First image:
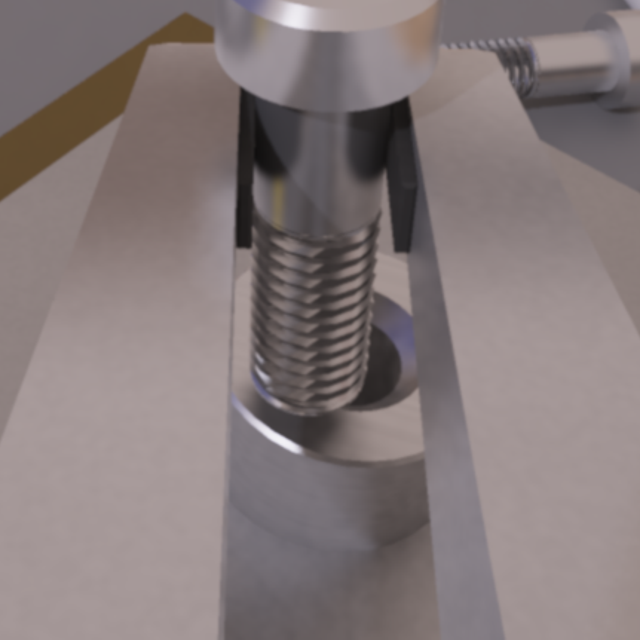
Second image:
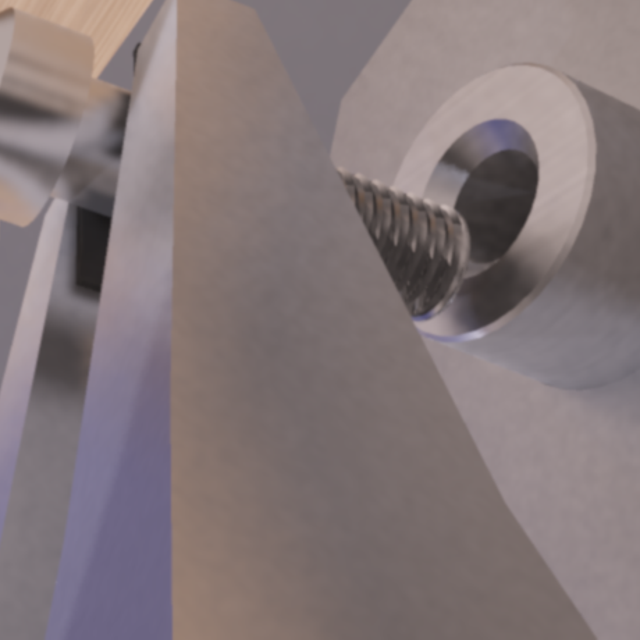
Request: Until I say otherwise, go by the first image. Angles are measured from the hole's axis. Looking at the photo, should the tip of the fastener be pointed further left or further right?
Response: It should be pointed further left.

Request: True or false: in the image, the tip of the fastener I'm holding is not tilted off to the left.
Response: True

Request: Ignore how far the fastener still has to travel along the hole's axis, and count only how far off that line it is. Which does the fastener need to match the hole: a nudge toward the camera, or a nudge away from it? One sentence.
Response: It needs a nudge away from the camera.

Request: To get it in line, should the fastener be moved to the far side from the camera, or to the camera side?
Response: To the far side from the camera, 6 mm.

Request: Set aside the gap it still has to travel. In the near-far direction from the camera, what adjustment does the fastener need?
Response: Move it farther from the camera.

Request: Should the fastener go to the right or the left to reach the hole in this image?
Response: The right

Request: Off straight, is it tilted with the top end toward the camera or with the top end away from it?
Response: Top away

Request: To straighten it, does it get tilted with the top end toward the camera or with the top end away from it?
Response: Top toward

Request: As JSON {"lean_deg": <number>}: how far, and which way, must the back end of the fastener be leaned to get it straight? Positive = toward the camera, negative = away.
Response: {"lean_deg": 2}
